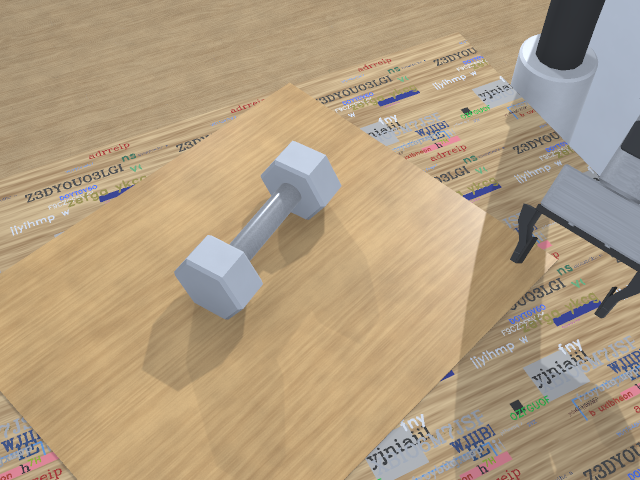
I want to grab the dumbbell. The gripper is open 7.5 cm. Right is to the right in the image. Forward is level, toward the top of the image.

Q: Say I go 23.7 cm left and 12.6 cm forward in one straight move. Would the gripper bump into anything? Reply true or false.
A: true
